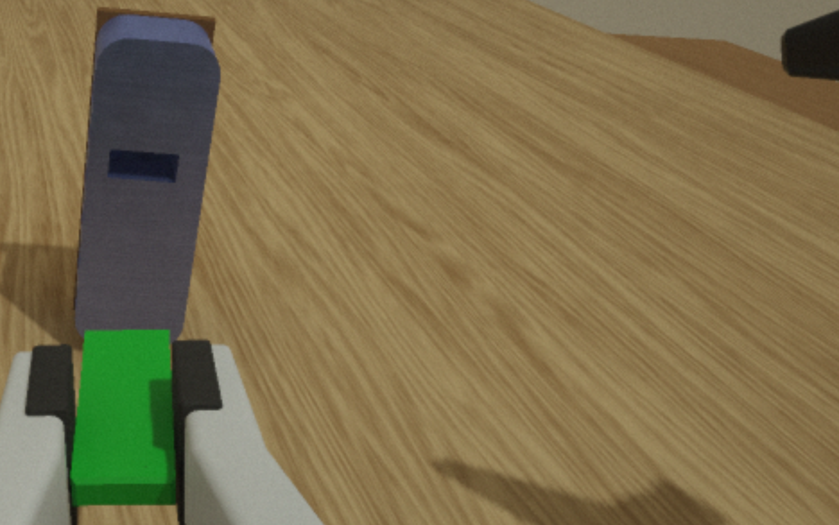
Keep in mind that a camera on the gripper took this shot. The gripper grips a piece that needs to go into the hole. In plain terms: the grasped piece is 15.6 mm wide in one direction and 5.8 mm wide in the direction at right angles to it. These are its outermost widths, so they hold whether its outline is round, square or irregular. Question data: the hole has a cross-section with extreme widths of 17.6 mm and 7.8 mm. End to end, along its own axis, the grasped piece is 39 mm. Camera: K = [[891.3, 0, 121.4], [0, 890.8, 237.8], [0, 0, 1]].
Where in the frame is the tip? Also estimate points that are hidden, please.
(127, 340)
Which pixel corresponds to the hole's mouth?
(143, 166)
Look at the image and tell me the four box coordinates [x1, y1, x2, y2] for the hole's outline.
[107, 149, 179, 182]
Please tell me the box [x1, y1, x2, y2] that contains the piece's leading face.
[89, 330, 165, 350]
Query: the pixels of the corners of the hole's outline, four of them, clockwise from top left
(110, 149), (179, 154), (175, 182), (107, 177)
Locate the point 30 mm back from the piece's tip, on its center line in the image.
(124, 451)
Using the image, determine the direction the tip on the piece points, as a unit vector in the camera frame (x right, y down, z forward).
[0.02, -0.48, 0.87]
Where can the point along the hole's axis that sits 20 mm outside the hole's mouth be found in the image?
(146, 199)
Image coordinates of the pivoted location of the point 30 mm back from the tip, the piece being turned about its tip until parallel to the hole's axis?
(132, 447)
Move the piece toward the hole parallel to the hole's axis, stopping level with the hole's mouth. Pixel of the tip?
(120, 189)
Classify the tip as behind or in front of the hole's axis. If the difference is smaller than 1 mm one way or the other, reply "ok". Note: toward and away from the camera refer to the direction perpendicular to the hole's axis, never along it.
Behind
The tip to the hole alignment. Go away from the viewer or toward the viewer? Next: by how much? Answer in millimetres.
Toward, 6.0 mm
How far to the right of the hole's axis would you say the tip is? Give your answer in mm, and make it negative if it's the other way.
-6.2
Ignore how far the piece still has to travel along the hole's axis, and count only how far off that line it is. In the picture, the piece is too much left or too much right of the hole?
Too much left
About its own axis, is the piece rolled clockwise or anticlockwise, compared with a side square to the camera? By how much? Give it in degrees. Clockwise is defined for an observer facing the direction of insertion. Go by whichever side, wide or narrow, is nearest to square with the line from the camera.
Anticlockwise, 3 deg
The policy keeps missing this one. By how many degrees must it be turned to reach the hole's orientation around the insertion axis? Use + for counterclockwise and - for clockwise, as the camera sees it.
-7°
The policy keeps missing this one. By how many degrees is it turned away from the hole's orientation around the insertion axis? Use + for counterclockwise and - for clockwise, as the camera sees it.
7°
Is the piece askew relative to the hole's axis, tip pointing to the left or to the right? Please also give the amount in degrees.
Right, 2 deg
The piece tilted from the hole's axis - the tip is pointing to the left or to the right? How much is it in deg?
Right, 2 deg
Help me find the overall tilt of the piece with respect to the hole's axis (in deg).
3 deg
